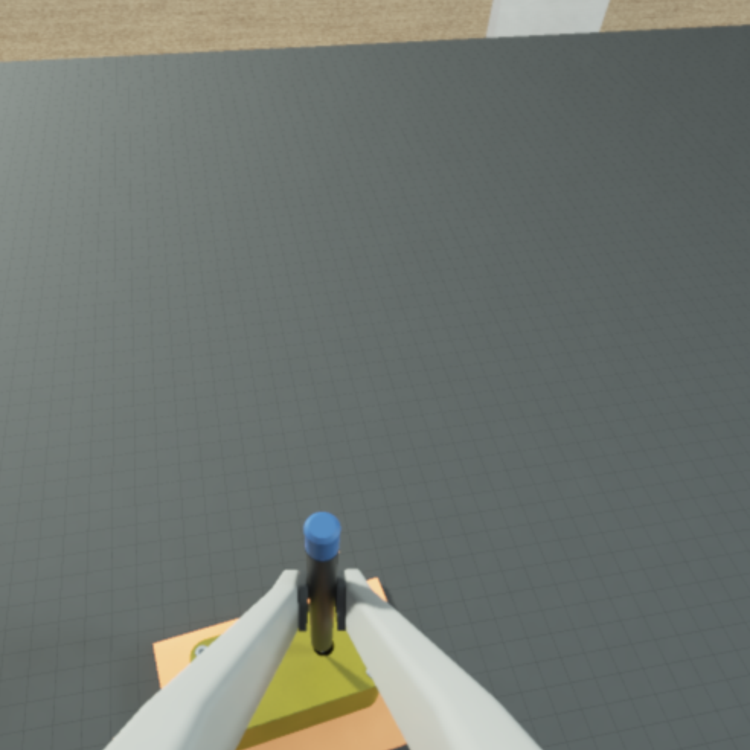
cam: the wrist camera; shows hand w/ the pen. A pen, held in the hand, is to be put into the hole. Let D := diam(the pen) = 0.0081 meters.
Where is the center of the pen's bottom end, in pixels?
x=321, y=651
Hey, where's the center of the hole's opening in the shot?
x=323, y=645
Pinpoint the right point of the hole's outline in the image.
x=334, y=645
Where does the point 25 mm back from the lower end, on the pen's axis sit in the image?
x=321, y=633
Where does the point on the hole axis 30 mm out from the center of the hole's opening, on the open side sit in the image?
x=323, y=617
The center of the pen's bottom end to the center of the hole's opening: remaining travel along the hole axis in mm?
0.2 mm
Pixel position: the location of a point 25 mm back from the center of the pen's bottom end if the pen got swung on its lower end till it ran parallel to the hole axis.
x=321, y=629
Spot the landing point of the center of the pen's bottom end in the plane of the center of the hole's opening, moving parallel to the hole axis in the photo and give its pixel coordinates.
x=321, y=651
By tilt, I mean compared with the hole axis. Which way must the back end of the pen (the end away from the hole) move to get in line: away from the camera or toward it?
Away from the camera
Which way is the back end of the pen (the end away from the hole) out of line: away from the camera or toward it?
Toward it
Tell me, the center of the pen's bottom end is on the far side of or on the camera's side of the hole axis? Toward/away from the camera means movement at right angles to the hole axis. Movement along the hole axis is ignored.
camera's side
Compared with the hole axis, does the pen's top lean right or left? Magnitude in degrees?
0 degrees
